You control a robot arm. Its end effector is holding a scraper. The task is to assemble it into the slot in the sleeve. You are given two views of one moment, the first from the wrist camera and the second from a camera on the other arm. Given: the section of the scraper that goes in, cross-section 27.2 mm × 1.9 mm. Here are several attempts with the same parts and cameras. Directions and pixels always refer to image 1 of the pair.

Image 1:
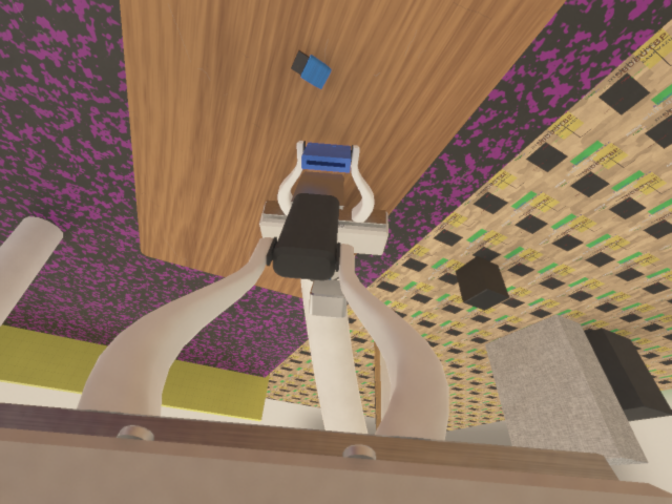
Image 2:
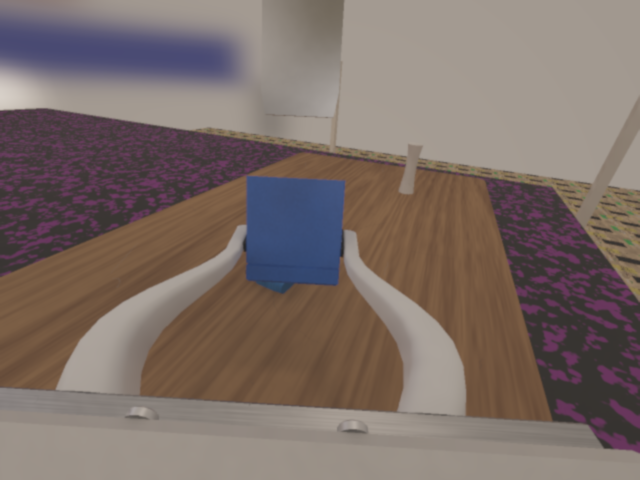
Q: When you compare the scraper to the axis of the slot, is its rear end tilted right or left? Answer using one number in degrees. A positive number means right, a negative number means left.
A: 0

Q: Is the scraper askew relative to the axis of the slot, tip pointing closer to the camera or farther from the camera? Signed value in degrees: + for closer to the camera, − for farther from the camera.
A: 0

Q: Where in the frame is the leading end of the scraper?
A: (323, 173)

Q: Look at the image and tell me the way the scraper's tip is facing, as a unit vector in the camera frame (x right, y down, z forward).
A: [0.05, -0.54, 0.84]

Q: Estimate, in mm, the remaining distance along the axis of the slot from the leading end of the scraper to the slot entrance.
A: 21.8 mm

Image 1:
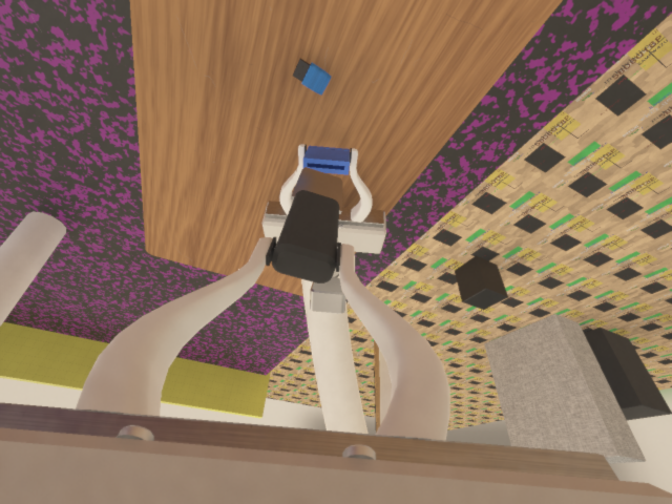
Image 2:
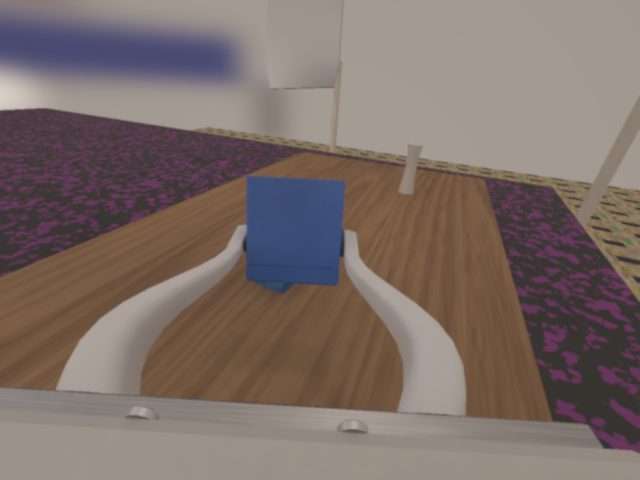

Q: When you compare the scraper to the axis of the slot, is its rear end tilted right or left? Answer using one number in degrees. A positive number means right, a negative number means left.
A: 0

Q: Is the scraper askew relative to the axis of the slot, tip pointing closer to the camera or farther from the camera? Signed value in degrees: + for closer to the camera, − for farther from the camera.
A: 0

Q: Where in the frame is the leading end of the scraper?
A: (323, 173)

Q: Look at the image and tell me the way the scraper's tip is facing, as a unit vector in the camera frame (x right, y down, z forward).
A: [0.04, -0.54, 0.84]

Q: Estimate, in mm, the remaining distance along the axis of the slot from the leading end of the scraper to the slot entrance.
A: 32.7 mm

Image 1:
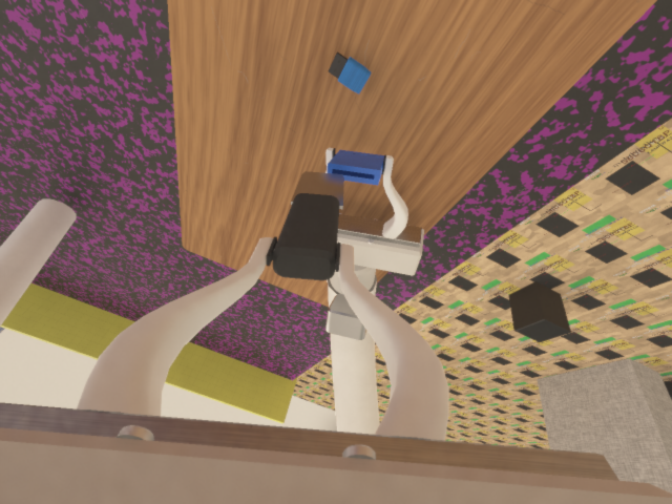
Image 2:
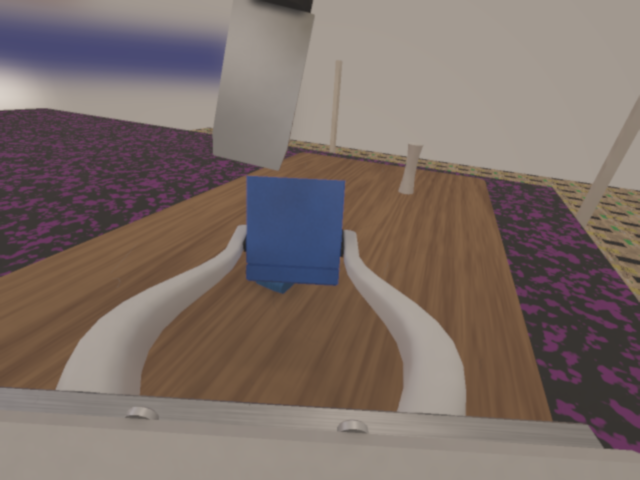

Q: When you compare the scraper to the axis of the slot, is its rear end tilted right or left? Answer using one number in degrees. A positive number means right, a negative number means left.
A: 10

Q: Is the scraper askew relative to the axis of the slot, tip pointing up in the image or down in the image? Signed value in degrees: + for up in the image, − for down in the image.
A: 1

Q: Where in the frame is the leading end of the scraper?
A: (323, 173)

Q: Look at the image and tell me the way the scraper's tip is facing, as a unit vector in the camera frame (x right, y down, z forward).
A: [0.05, -0.54, 0.84]

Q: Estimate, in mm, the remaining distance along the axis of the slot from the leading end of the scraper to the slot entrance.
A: 4.6 mm

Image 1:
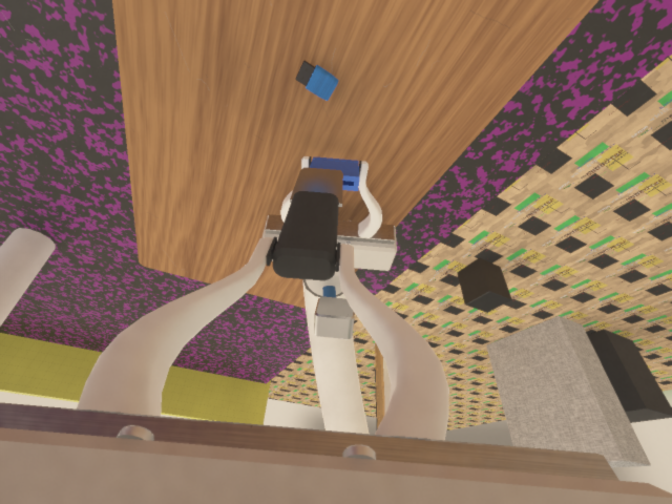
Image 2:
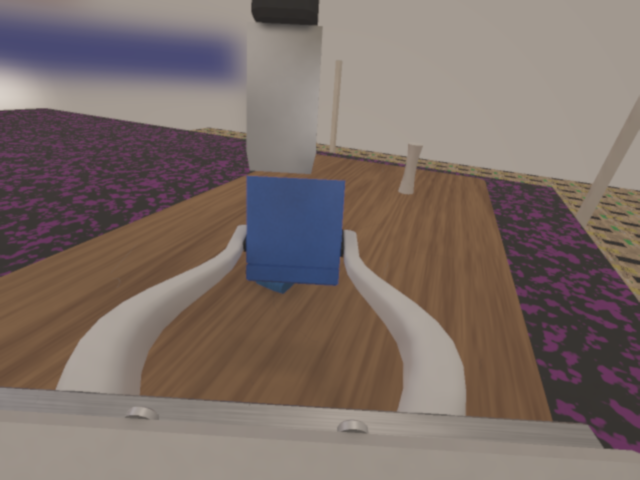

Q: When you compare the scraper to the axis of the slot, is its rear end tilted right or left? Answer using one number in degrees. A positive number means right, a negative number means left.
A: 1

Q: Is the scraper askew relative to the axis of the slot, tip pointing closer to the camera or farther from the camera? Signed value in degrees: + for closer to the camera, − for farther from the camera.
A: 1

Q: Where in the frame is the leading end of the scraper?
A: (322, 169)

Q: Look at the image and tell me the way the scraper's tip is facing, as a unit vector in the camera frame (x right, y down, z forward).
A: [0.04, -0.56, 0.83]

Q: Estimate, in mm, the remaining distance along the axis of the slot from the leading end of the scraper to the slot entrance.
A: 2.3 mm

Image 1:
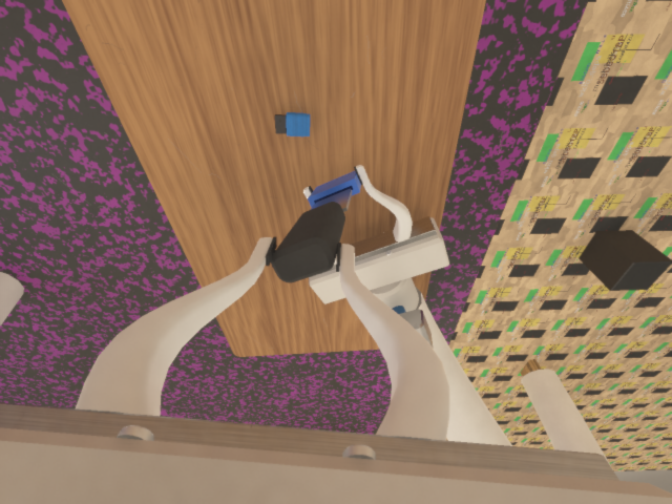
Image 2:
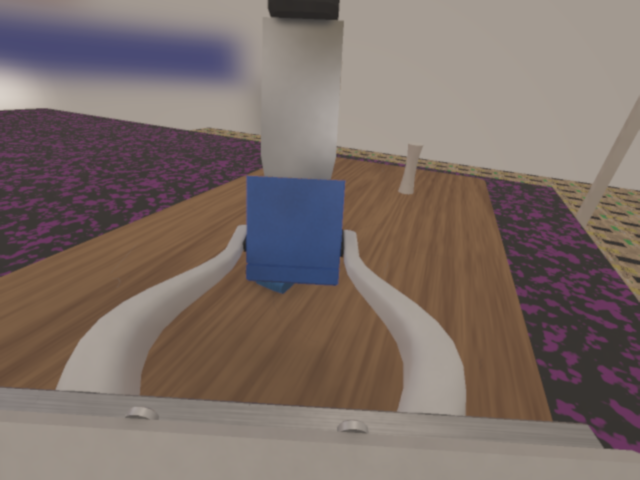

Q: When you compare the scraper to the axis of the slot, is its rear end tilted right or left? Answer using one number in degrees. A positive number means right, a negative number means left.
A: 0

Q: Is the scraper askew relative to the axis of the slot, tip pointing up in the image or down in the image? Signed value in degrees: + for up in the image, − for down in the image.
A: 0

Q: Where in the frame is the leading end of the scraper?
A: (333, 195)

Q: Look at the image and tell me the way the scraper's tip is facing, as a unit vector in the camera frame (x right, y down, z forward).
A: [0.11, -0.40, 0.91]

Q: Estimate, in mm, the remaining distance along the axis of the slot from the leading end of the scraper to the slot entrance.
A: 0.2 mm
